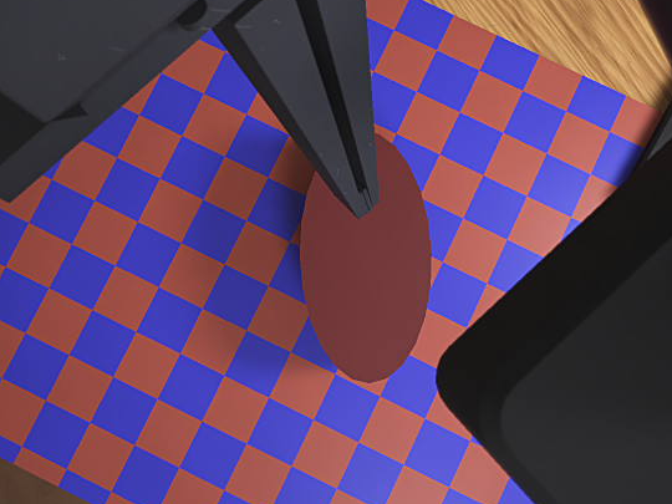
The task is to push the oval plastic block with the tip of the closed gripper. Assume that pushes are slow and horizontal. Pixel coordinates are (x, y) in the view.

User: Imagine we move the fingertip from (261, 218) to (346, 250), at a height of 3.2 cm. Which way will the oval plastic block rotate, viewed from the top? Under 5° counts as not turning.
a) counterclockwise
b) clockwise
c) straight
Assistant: c
